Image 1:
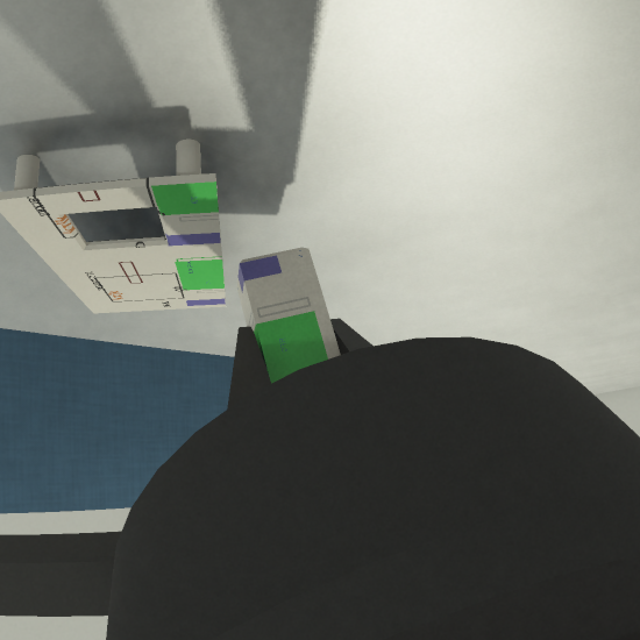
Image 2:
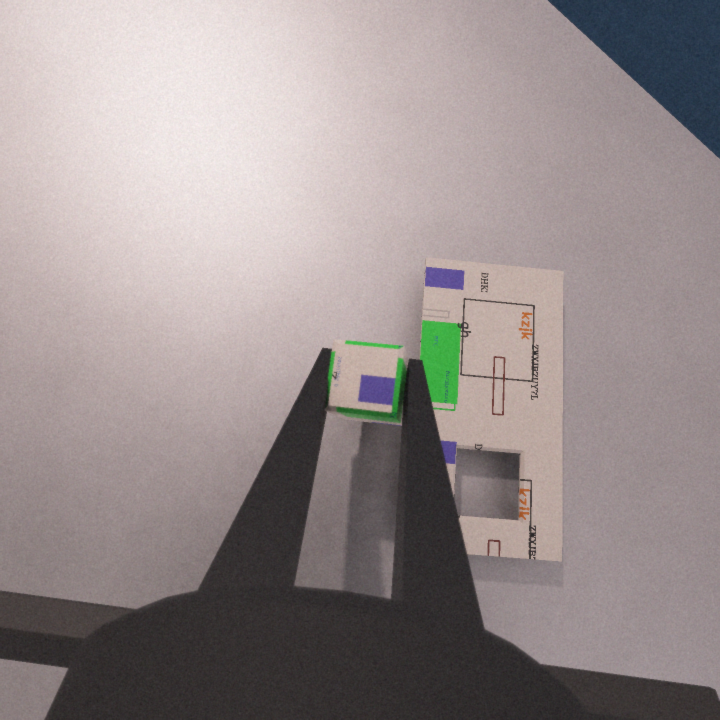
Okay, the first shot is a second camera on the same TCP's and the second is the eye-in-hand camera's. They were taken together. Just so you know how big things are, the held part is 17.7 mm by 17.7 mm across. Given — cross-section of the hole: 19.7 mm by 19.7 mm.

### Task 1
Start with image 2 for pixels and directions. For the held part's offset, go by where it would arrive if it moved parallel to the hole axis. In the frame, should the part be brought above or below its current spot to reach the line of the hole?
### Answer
Below
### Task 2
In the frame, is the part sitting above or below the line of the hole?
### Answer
Above
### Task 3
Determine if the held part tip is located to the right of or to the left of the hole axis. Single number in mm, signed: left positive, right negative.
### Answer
33.0
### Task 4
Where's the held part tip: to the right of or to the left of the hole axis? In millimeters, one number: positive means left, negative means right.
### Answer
33.0
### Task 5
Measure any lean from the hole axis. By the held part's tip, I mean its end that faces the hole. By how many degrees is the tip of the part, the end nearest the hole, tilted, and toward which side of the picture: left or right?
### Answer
11° to the right
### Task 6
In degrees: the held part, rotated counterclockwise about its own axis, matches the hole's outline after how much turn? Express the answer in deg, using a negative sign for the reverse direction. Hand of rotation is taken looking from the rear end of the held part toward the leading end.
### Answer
3
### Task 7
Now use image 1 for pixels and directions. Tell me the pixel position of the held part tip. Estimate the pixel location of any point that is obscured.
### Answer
(270, 264)
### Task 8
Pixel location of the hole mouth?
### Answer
(117, 230)
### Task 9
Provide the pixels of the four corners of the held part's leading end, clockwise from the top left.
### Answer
(242, 259), (302, 247), (294, 269), (240, 281)
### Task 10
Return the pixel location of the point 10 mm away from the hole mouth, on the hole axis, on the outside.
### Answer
(117, 272)
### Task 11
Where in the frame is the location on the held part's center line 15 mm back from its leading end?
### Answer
(285, 318)
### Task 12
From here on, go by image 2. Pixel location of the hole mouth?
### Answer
(488, 483)
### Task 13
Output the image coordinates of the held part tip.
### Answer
(378, 394)
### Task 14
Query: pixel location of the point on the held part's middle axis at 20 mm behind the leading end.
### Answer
(370, 385)
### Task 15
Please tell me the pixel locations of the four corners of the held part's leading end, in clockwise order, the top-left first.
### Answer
(356, 366), (406, 371), (400, 422), (350, 416)
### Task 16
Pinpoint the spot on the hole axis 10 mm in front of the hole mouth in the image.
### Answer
(498, 484)
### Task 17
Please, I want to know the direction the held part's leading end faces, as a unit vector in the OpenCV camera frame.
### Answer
[0.13, 0.18, 0.97]
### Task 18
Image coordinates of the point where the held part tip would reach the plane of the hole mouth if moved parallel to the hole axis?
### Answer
(377, 394)
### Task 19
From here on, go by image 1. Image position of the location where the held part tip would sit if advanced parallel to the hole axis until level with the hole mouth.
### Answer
(269, 257)
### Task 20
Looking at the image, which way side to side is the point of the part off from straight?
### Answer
Left
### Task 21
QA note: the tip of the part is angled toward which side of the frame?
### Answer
Left
